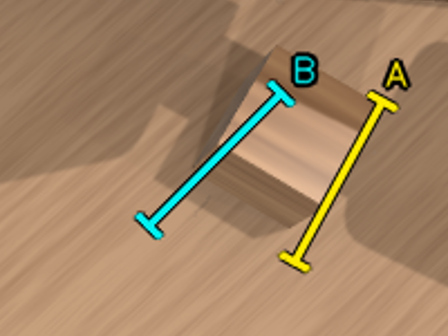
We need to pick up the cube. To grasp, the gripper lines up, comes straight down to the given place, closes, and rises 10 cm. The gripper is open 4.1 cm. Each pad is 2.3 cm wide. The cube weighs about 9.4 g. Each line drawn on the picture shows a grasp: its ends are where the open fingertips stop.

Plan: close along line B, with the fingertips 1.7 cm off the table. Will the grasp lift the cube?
No
